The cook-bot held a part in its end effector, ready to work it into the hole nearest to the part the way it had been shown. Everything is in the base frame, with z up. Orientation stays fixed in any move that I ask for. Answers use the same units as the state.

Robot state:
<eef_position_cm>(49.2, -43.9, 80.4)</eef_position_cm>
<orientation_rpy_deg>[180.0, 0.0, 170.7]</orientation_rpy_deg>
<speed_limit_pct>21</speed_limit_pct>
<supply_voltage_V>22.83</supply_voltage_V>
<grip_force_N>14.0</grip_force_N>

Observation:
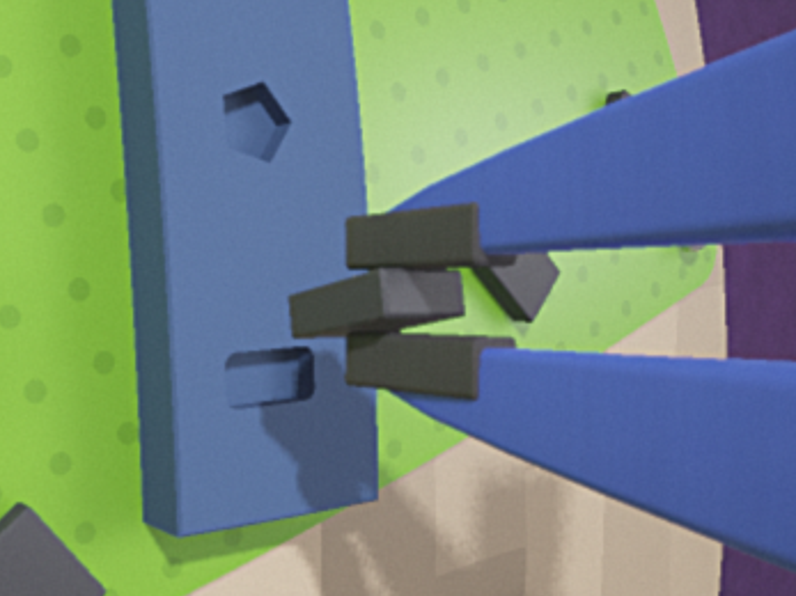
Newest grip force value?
14.0 N

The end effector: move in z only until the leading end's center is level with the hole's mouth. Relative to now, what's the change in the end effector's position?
(0.0, 0.0, -2.8)

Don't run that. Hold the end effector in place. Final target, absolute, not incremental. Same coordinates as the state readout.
(49.2, -43.9, 80.4)
